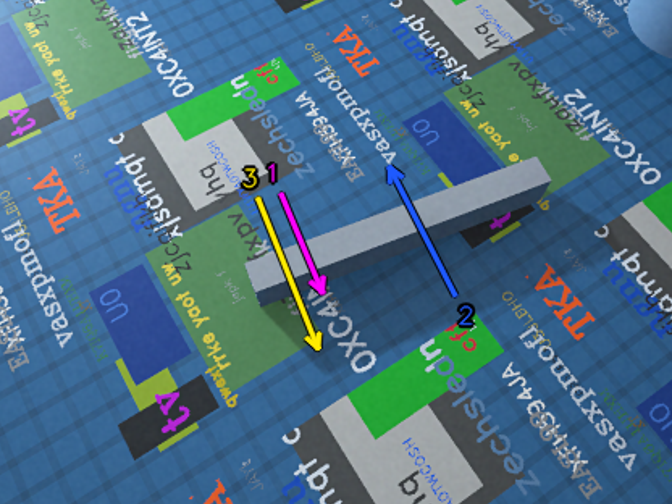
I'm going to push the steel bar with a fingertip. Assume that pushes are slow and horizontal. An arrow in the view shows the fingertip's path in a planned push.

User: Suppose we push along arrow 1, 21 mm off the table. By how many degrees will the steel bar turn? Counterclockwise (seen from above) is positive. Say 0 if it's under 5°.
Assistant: 21
